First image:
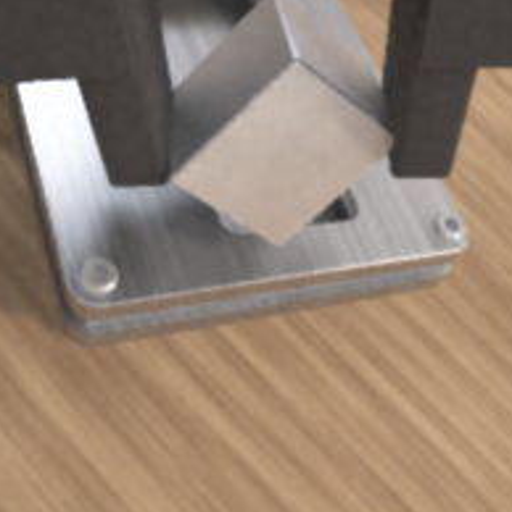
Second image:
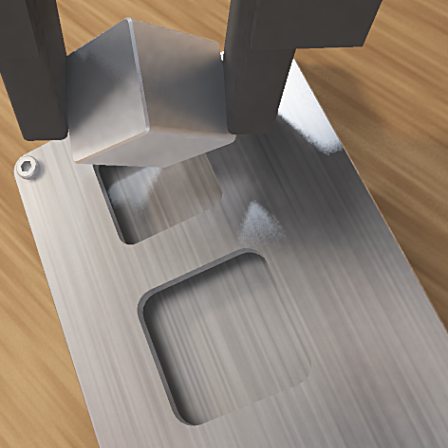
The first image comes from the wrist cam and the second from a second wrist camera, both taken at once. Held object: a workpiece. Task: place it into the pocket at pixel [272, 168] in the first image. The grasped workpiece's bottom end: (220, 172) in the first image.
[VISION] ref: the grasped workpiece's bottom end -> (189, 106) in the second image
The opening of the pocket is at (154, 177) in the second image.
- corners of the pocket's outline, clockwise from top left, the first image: (181, 120), (311, 110), (364, 218), (226, 236)
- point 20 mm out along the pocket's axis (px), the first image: (301, 100)
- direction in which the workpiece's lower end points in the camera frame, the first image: [-0.68, 0.57, 0.45]
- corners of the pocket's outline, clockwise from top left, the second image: (88, 156), (184, 107), (227, 200), (123, 249)
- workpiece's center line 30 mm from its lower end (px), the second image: (100, 93)
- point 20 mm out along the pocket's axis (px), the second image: (129, 149)
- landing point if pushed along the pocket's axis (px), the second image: (199, 124)
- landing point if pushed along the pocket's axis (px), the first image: (207, 209)
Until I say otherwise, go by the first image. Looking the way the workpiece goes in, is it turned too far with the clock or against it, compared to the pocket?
With it
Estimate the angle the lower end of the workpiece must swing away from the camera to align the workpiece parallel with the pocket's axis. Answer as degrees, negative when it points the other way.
21.7
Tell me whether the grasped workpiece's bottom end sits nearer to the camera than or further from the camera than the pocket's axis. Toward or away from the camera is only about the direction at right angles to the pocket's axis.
nearer
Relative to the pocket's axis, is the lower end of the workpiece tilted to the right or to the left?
left
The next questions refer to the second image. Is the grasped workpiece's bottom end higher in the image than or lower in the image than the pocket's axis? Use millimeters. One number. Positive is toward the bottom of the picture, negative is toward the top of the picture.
-13.7
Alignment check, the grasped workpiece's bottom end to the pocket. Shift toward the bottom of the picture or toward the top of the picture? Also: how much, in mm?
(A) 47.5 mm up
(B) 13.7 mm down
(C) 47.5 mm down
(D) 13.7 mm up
B
